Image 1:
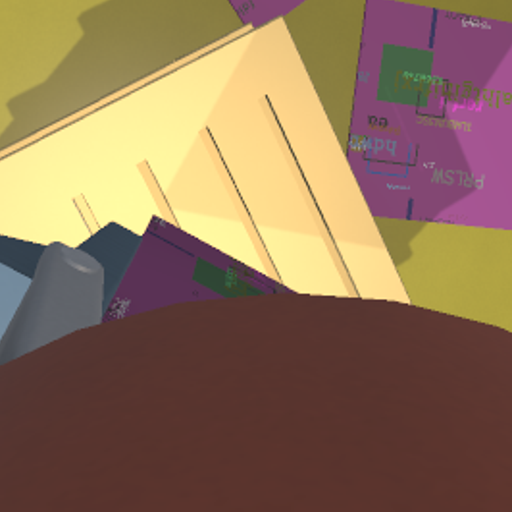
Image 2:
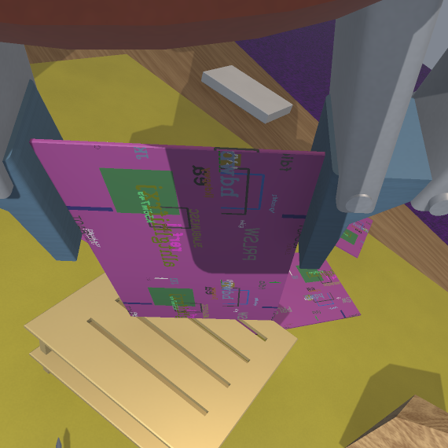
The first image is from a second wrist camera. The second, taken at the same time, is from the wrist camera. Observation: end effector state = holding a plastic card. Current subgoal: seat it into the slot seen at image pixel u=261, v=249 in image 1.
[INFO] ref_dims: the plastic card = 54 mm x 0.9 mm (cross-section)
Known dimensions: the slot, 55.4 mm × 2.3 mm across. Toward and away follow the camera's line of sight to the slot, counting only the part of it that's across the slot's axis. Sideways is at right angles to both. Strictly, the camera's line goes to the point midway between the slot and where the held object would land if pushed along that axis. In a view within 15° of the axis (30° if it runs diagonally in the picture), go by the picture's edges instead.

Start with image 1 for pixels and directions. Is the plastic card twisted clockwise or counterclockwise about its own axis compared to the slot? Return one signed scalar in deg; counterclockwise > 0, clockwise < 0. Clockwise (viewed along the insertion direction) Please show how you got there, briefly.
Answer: Across its tip, its midline runs from (158, 219) to (384, 342)
Matched to the slot, that would run from (216, 165) to (327, 392)
So it's rolled about 35° counterclockwise
=> +35
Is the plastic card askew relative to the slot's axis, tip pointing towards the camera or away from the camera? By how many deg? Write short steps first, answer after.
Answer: Tip at (273, 281)
10 mm back along its center line: (273, 297)
If it were straight, that would be at (292, 290)
The difference has a component of 13.0 px towards the camera
At about 4.88 px/mm, that's 13.0 / 4.88 = 2.7 mm
Its rear end leans asin(2.7 / 10) = 16° that way, so its tip points away from the camera
=> 16° away
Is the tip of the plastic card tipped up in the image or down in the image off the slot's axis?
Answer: up
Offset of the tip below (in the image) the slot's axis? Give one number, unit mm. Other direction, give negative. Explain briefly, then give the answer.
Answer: Tip at (273, 281), slot at (261, 249)
Gap along the axis ≈ 8.9 mm
Pushed straight in, it lands at (257, 273)
Its miss has a component of 23.9 px down in the image
Scale that way ≈ 4.89 px/mm
Offset = 23.9 / 4.89 = 4.9 mm
=> +4.9
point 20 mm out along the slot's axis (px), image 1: (297, 264)
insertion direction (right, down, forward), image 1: [-0.34, -0.08, 0.94]
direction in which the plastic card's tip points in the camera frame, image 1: [0.01, -0.20, 0.98]
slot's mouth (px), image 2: (193, 320)
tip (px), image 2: (202, 317)
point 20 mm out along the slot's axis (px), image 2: (205, 288)
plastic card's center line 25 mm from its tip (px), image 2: (198, 289)
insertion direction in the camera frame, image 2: [-0.30, 0.61, 0.74]
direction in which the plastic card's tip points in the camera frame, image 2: [-0.05, 0.40, 0.91]
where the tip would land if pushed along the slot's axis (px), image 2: (197, 330)
